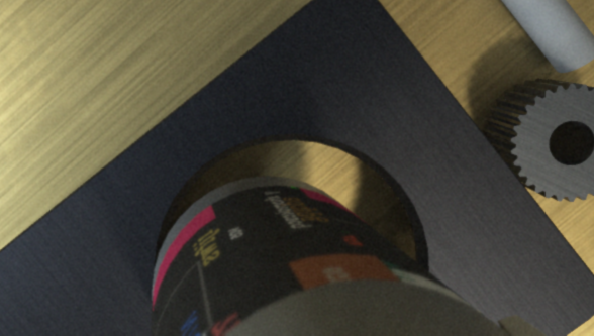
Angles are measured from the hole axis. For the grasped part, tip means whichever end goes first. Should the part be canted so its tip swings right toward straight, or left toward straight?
Right
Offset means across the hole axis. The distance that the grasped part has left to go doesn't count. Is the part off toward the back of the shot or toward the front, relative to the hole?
Toward the back
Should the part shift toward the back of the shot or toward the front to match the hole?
Toward the front
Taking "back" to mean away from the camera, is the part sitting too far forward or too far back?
too far back
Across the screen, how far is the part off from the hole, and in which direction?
7 mm to the left
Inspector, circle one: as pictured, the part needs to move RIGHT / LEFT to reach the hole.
Right
